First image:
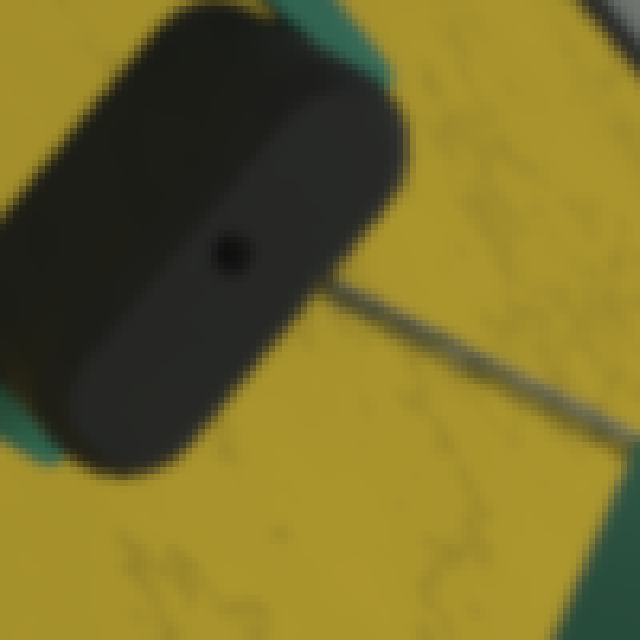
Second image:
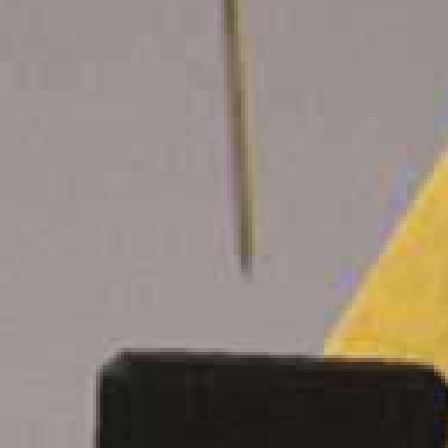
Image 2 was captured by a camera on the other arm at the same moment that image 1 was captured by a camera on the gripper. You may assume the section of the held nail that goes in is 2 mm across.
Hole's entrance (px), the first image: (230, 254)
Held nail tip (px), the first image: (312, 280)
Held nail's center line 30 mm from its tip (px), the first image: (559, 409)
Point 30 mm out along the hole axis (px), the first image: (379, 376)
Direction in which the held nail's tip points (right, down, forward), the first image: [-0.61, -0.35, 0.71]
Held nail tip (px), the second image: (247, 281)
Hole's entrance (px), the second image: (266, 361)
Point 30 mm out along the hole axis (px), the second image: (288, 66)
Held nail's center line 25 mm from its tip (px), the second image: (231, 45)
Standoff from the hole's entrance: 8 mm
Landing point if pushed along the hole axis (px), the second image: (241, 357)
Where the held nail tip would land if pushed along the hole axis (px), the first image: (274, 251)
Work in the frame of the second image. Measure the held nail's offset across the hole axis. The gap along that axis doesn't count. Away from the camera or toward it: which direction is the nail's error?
Away from the camera.
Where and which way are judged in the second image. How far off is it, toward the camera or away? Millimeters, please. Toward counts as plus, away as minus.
-2 mm
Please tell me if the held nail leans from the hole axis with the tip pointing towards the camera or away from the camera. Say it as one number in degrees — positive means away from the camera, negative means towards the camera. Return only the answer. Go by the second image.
-9
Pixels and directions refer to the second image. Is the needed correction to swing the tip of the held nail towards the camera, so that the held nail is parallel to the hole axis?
No
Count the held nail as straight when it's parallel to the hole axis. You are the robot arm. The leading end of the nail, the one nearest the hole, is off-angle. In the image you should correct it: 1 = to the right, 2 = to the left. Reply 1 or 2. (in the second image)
2
